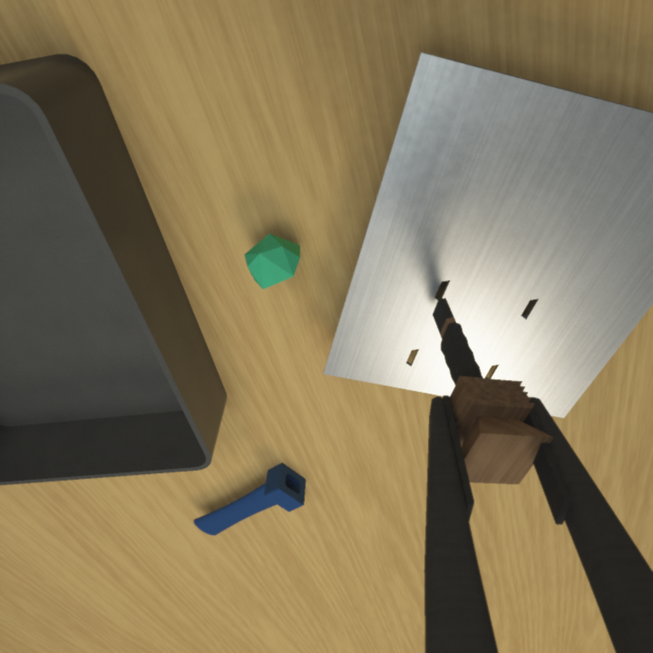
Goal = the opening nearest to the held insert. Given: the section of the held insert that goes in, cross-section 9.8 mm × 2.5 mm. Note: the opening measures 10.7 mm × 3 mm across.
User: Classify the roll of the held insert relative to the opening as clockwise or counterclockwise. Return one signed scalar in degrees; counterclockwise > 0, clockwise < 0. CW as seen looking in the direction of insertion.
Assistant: 2
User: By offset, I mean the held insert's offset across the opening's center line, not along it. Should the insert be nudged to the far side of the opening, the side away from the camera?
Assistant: No
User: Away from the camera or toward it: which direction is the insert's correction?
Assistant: Toward the camera.
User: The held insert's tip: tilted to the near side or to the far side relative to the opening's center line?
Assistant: near side
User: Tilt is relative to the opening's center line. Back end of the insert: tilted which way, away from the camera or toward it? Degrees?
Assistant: Away from the camera, 3°
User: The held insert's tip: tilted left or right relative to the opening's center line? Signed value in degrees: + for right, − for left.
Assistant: -6
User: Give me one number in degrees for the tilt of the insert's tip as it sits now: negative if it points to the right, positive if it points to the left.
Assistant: +6°
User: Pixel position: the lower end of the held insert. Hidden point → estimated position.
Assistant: (438, 307)
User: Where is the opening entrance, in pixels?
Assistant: (441, 290)
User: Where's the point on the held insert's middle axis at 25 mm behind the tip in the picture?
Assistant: (456, 351)
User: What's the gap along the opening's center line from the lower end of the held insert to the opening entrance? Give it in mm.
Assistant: 3.7 mm
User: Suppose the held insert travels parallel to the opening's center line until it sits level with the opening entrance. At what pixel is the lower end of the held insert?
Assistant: (436, 301)
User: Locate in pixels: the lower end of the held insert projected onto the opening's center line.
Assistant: (443, 296)
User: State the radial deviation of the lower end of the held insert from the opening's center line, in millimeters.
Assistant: 5.3 mm
